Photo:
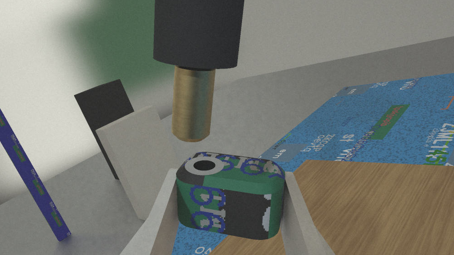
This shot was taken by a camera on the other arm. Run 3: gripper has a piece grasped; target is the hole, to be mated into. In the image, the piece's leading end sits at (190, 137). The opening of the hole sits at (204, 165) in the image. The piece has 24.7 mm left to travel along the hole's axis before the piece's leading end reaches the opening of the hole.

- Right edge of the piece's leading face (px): (203, 138)
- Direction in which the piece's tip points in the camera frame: [-0.11, 0.94, 0.32]
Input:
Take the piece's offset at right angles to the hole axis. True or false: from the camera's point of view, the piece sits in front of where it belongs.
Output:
True
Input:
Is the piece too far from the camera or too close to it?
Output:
Too close to the camera, by 37.1 mm.
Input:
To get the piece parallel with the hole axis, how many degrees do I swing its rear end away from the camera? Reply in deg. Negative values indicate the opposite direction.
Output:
-2
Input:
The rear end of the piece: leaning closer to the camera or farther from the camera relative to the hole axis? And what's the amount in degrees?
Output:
Farther, 2°
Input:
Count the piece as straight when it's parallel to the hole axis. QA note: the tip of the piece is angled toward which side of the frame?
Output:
Left
